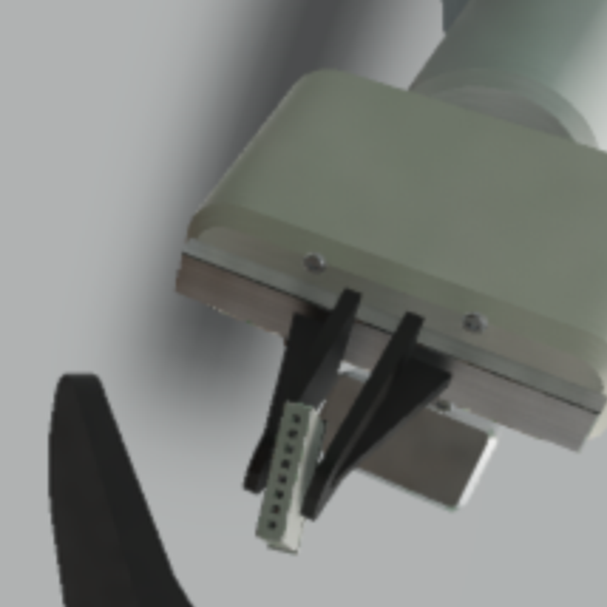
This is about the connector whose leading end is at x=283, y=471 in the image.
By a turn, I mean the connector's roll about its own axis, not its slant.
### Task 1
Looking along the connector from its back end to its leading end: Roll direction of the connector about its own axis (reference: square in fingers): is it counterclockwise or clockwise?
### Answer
Clockwise
